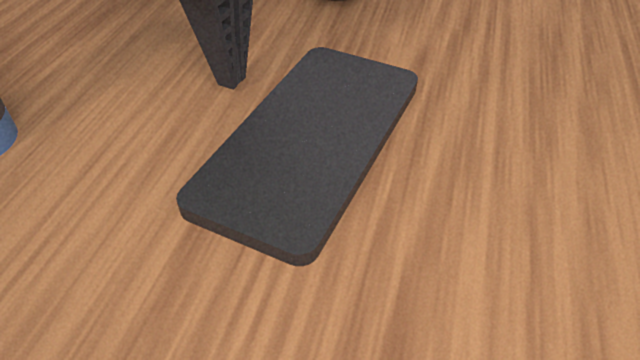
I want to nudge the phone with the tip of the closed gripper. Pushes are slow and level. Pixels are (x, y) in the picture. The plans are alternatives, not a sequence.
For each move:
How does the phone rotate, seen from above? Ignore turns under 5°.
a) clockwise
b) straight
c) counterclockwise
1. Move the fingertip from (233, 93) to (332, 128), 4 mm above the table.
a
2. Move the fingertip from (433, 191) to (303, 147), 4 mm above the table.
a
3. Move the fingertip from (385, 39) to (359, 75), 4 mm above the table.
b
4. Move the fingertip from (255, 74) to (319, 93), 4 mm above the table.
a
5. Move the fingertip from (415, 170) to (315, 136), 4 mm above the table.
b
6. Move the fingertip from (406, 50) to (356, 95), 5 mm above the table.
b
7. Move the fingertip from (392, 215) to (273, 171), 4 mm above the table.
a
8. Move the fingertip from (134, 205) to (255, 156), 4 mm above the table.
c
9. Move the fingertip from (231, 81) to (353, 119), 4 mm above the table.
a
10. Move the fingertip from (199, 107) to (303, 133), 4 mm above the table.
b
